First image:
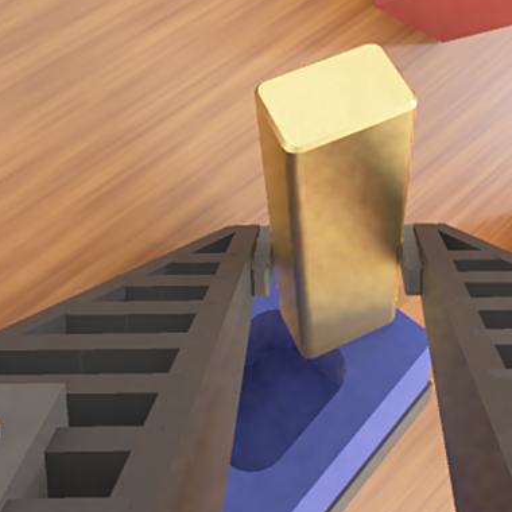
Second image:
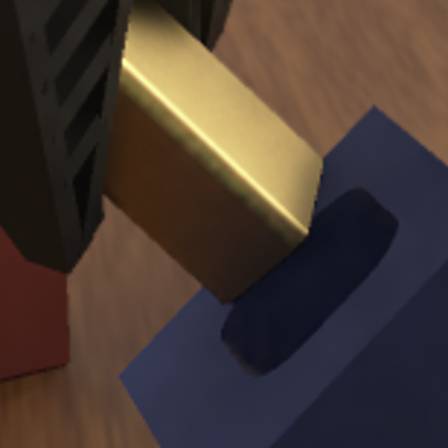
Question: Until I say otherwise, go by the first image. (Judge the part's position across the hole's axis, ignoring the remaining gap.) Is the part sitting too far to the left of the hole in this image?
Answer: No
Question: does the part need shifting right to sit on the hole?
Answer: no
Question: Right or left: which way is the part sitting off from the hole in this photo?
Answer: right
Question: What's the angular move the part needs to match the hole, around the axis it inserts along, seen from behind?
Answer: 24 degrees counterclockwise
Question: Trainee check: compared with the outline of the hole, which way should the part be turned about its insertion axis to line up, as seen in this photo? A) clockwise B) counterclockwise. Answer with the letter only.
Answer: B
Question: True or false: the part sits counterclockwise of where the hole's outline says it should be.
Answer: False.
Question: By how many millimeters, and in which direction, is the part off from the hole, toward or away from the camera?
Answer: 11.1 mm away from the camera
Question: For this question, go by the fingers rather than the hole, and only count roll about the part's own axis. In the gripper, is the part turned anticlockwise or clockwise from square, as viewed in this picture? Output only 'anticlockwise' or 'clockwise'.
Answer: anticlockwise
